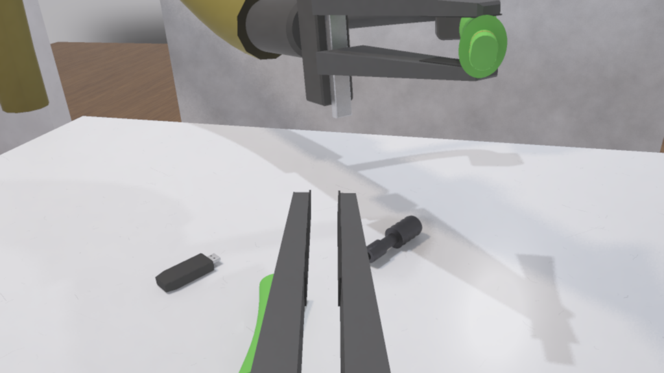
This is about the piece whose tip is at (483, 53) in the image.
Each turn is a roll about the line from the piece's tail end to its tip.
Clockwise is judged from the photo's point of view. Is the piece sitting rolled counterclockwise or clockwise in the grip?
clockwise
